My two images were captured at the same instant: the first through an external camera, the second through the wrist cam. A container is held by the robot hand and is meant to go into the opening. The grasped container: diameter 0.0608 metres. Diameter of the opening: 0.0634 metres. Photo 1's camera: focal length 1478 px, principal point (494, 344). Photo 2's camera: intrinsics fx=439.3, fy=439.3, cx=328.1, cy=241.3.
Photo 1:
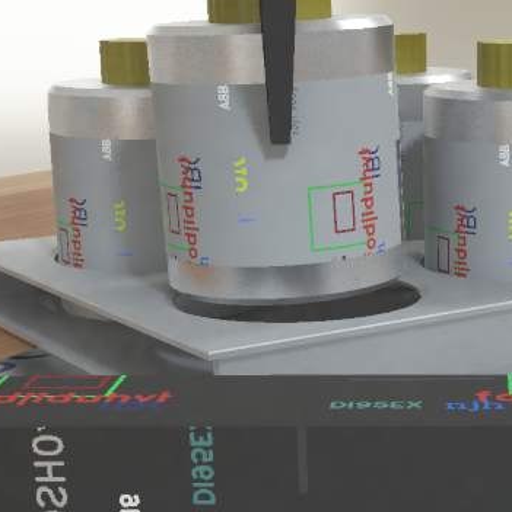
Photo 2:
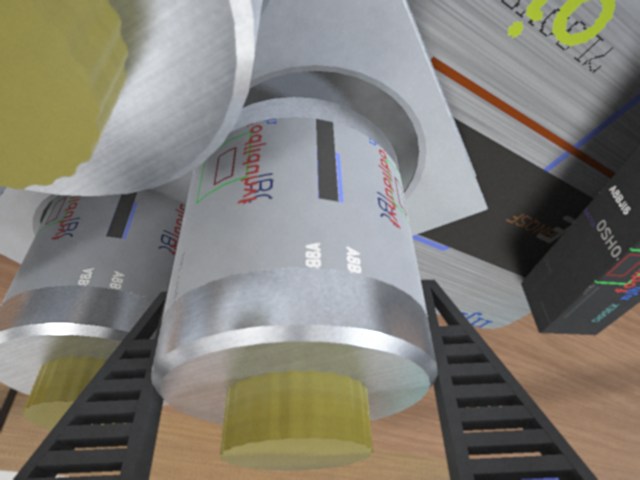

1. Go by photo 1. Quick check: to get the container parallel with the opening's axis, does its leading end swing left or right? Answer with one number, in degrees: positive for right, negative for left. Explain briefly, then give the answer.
Leading end at (289, 280)
30 mm back along its center line: (280, 164)
If it were straight, that would be at (285, 164)
The difference has a component of 4.3 px left
At about 3.98 px/mm, that's 4.3 / 3.98 = 1.1 mm
Its back end leans asin(1.1 / 30) = 2° that way, so its leading end points right
Answer: -2
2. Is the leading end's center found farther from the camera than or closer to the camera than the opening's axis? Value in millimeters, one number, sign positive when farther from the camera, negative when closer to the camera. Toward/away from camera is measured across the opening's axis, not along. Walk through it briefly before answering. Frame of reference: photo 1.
Photo 1: leading end at (289, 280), opening at (297, 292)
Photo 2: leading end at (298, 178), opening at (315, 168)
Let g be the gap along the axis, d the offset away from photo 1's camera, and s the offset to the right in photo 1
s ≈ -2.1 mm
In photo 1 it looks 3.3 mm out along the axis: 0.98 g + 0.21 d = 3.3
In photo 2 it looks -5.4 mm across the axis (right is positive): -1.0 d + 0.01 s = -5.4
Solving: g = 2.2 mm, d = 5.4 mm
Answer: 5.4
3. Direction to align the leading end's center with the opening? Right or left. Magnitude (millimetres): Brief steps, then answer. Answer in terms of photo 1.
Leading end at (289, 280), opening at (297, 292)
Gap along the axis ≈ 2.2 mm
Pushed straight in, it lands at (289, 288)
Its miss has a component of 8.3 px left
Scale that way ≈ 3.92 px/mm
Offset = 8.3 / 3.92 = 2.1 mm
Answer: right, 2.1 mm
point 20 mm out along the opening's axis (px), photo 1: (295, 215)
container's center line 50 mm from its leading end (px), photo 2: (297, 328)
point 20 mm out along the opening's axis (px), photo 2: (316, 216)
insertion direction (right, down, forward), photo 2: [-0.03, -0.78, 0.63]
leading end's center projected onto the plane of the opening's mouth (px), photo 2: (298, 173)
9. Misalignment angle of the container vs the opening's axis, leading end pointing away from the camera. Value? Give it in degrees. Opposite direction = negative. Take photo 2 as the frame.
-2
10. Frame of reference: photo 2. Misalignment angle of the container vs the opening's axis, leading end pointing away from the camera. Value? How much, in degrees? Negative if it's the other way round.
-2
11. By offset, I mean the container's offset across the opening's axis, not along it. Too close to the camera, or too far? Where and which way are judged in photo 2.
Too far.
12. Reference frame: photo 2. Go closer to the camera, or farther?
Closer.
